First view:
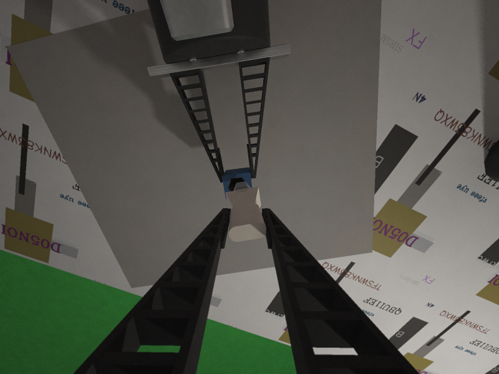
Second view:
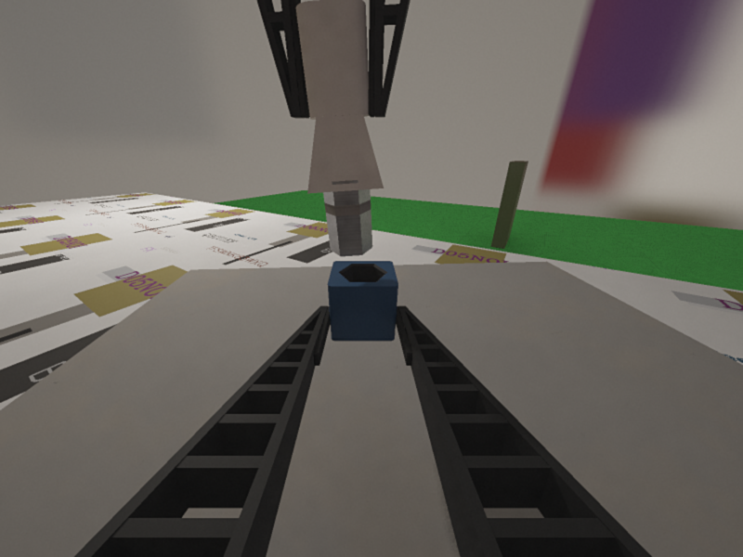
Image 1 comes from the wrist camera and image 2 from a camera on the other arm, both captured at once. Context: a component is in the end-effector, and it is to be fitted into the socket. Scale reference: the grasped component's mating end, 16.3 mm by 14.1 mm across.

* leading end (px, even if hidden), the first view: (242, 189)
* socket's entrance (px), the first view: (237, 186)
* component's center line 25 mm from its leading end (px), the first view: (243, 200)
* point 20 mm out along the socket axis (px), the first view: (236, 193)
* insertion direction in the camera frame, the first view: [0.01, -0.29, 0.96]
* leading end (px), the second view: (351, 249)
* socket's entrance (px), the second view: (363, 272)
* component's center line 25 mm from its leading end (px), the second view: (345, 180)
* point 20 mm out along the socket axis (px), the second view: (363, 222)
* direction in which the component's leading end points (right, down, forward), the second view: [0.06, 0.89, 0.44]
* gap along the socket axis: 9.4 mm
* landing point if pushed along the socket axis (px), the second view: (352, 271)
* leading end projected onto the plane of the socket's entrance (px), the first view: (242, 186)

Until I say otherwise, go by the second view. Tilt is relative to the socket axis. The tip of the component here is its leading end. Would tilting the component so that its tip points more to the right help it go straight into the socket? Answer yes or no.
no

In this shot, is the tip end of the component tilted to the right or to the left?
It's tilted to the right.

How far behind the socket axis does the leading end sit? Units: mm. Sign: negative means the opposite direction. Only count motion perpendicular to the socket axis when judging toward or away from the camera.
0.7

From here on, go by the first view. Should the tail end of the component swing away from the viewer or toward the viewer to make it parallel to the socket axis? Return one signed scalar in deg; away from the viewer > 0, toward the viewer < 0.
0.8
